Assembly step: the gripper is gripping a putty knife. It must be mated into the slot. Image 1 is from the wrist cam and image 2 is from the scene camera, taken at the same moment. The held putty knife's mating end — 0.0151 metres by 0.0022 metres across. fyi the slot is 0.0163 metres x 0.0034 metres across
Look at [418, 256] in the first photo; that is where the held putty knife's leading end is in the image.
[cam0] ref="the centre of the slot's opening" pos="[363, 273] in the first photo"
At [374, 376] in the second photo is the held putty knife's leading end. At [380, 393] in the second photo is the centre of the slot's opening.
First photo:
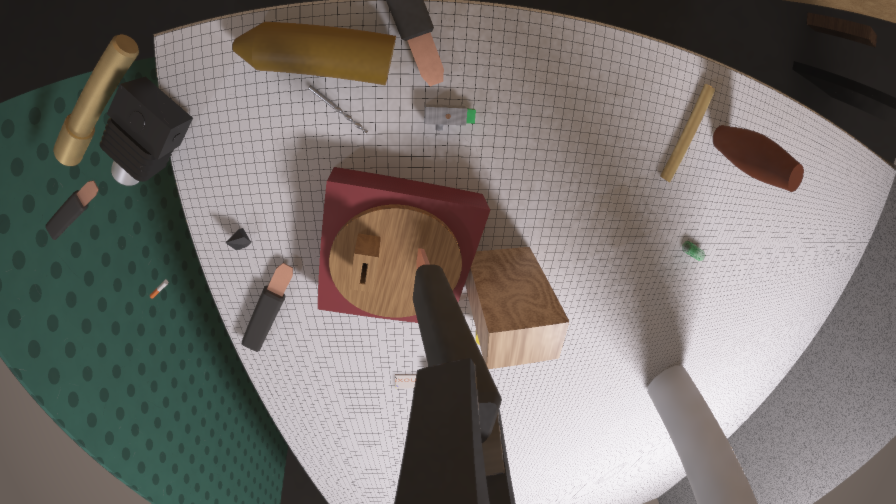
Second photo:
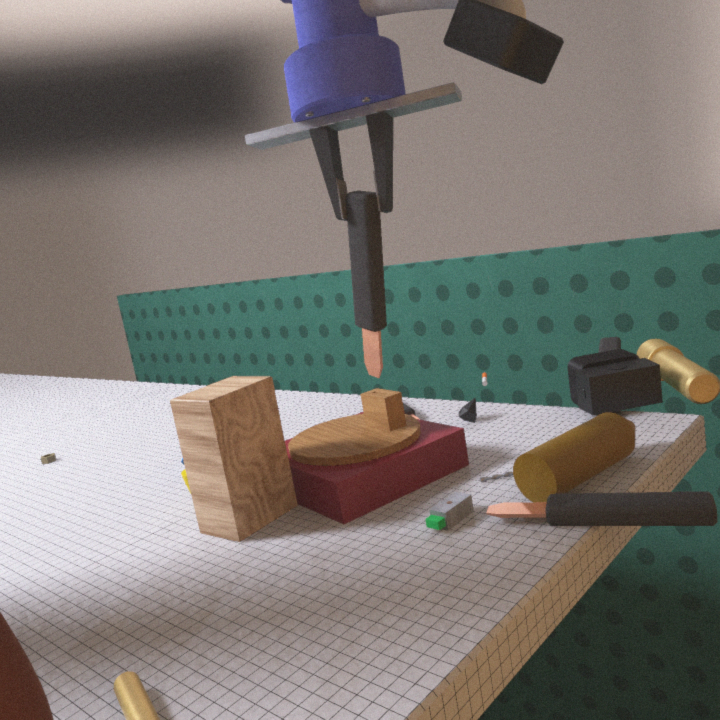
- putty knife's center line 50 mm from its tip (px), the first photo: [433, 301]
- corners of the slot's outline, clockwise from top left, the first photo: [362, 263], [367, 263], [364, 284], [359, 283]
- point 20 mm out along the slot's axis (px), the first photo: [361, 293]
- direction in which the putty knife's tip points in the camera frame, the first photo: [-0.20, -0.37, 0.91]
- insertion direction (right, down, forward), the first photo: [-0.11, -0.54, 0.83]
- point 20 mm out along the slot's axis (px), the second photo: [375, 366]
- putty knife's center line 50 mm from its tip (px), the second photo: [369, 302]
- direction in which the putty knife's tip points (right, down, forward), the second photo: [0.07, 0.92, 0.38]
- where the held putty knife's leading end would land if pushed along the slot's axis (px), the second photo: [380, 409]
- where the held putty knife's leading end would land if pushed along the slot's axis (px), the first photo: [416, 235]

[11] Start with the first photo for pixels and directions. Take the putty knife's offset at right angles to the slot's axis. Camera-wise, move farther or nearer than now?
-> Farther

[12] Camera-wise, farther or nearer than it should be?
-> Nearer

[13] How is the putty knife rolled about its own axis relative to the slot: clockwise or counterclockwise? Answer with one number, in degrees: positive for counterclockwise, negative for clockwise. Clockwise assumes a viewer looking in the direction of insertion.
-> 4.0

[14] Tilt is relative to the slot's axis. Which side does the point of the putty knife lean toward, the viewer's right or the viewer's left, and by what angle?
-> The viewer's left, 3.7°

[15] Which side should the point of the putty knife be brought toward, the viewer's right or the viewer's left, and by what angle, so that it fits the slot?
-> The viewer's right, 3.7°

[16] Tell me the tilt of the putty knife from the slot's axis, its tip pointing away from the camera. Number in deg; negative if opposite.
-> 11.6

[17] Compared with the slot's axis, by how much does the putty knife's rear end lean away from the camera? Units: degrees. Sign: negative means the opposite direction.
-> -11.6

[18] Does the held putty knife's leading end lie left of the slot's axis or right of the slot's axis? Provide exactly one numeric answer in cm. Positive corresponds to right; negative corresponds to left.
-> 3.14

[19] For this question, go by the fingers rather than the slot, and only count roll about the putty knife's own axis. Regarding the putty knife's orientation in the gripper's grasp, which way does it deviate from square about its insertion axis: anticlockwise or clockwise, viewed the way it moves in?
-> Clockwise

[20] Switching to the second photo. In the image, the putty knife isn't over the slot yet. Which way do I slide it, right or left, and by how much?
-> Right, 2.1 mm

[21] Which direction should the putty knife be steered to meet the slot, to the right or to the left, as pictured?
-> It should be steered to the right.
